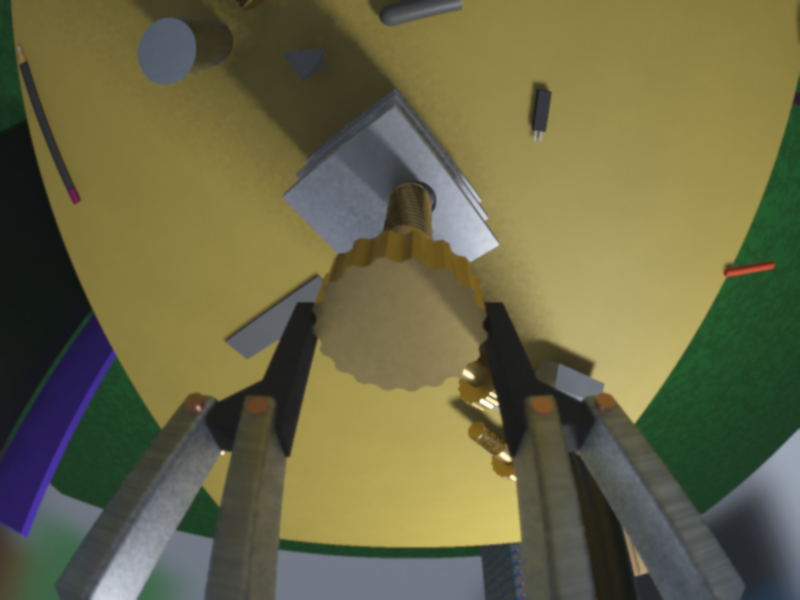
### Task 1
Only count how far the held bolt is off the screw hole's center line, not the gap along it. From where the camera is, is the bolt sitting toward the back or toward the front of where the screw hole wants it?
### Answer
front
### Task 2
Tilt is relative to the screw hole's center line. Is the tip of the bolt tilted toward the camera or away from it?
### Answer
away
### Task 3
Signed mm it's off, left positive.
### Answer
2 mm
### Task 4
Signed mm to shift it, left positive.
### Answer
-2 mm
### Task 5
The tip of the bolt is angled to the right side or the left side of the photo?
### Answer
It is angled to the right side.
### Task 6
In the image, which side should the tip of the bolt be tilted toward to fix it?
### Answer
Left
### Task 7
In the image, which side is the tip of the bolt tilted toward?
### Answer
Right
